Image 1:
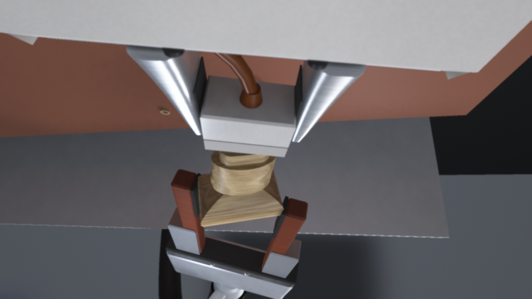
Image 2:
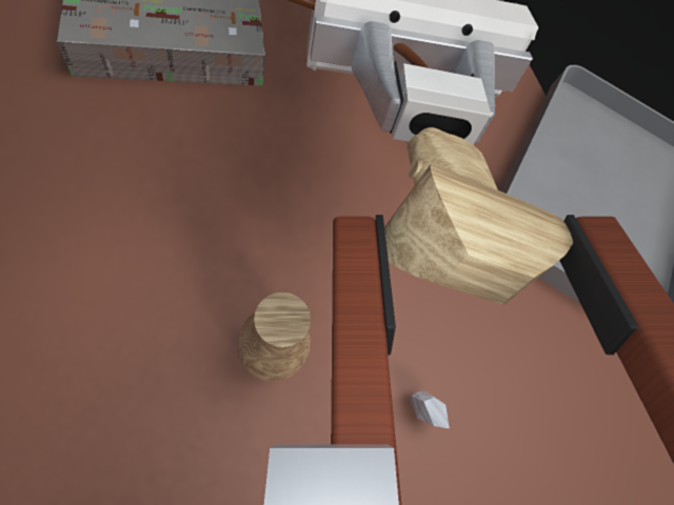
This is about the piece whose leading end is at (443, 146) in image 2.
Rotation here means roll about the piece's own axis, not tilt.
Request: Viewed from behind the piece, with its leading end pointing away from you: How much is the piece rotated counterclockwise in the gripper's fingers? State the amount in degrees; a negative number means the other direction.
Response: -24.6
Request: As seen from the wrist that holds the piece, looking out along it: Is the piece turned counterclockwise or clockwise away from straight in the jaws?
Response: Clockwise
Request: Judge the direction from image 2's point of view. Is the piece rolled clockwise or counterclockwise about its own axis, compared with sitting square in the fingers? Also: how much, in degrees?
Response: 24.6° clockwise
